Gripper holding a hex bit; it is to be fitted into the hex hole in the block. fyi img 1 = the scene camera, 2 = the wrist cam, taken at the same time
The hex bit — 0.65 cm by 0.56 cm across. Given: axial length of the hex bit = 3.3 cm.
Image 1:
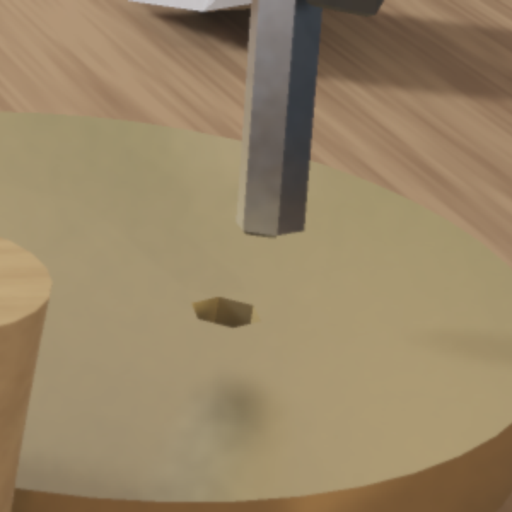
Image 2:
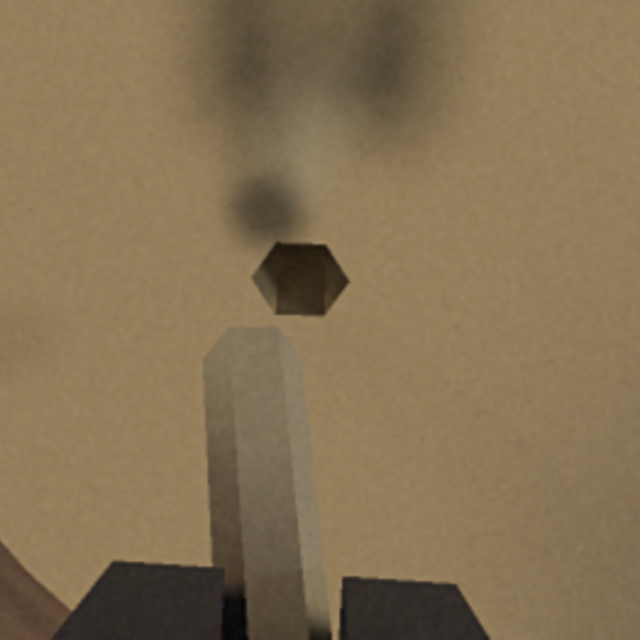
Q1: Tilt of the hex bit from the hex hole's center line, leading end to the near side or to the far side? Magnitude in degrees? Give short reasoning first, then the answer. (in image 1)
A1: If it were straight, the hex bit would be seen about 68° from end-on
It's seen about 75° from end-on
Its back end leans 75 - 68 = 7° to the far side, so its leading end points to the near side
Final answer: Near side, 7°

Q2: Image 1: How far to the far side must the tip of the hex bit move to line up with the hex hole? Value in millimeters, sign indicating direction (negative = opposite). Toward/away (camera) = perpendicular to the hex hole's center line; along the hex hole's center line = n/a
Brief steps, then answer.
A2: Image 1: leading end at (269, 230), hex hole at (225, 312)
Image 2: leading end at (251, 355), hex hole at (300, 279)
Let g be the gap along the axis, d the offset away from image 1's camera, and s the offset to the right in image 1
s ≈ 2.8 mm
In image 1 it looks 7.9 mm out along the axis: 0.91 g + 0.41 d = 7.9
In image 2 it looks 5.2 mm out along the axis: 0.55 g + 0.8 d + 0.25 s = 5.2
Solving: g = 8.9 mm, d = -0.5 mm
Final answer: 0.5

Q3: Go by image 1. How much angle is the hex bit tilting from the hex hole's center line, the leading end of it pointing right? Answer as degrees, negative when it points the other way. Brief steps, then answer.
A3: Leading end at (269, 230)
20 mm back along its center line: (286, 8)
If it were straight, that would be at (304, 16)
The difference has a component of 19.3 px left
At about 11.61 px/mm, that's 19.3 / 11.61 = 1.7 mm
Its back end leans asin(1.7 / 20) = 5° that way, so its leading end points right
Final answer: 5

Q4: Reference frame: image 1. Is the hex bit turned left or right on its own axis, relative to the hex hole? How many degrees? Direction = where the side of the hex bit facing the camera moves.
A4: Left, 2°
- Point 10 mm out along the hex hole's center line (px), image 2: (294, 365)
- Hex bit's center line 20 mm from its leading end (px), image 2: (270, 591)
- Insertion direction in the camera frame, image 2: [0.08, -0.45, 0.89]
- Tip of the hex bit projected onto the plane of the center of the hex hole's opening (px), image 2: (259, 280)
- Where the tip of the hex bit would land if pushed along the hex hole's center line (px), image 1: (255, 318)

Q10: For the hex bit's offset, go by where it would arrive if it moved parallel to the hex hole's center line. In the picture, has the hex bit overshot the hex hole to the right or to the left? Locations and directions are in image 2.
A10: It has overshot to the left.

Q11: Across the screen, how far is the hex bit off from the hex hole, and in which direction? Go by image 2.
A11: 2.8 mm to the left
